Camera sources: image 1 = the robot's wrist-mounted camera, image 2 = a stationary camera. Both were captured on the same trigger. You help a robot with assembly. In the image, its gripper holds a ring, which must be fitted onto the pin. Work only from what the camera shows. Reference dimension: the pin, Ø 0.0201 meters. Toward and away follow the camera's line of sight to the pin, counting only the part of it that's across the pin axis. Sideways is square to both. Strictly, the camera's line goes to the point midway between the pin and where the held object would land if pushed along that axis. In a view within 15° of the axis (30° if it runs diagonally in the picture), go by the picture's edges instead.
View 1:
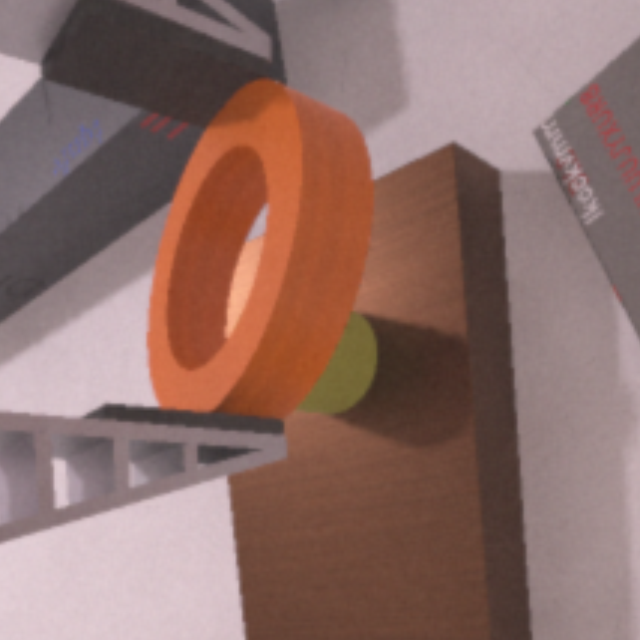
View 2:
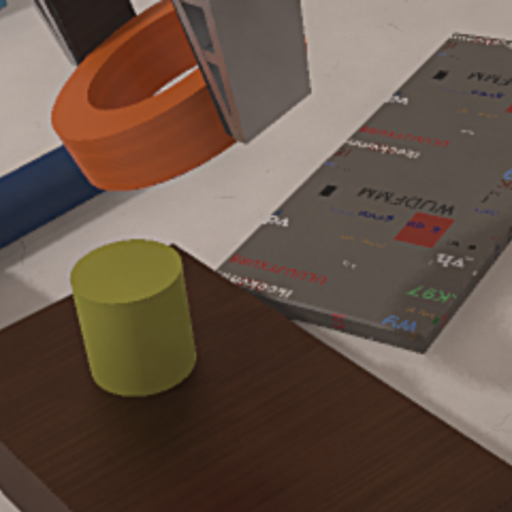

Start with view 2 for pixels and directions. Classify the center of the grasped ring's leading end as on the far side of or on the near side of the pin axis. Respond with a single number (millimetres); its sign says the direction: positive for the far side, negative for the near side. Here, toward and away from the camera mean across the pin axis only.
12

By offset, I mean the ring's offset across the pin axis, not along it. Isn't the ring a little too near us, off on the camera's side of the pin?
No

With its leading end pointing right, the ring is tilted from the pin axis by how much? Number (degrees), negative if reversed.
22

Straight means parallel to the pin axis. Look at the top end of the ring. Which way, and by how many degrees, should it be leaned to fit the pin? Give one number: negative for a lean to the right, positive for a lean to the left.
-22°
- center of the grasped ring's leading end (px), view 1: (275, 283)
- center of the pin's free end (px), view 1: (269, 351)
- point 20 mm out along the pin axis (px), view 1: (193, 337)
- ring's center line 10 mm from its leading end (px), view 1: (215, 263)
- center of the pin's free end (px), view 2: (125, 270)
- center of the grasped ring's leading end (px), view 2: (192, 106)
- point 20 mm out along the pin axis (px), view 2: (105, 168)
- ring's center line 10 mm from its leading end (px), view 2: (163, 56)
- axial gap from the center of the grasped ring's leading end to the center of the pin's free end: 23 mm
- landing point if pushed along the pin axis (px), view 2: (208, 221)
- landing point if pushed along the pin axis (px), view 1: (361, 306)

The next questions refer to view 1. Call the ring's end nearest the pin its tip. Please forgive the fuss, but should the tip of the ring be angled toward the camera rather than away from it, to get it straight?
No
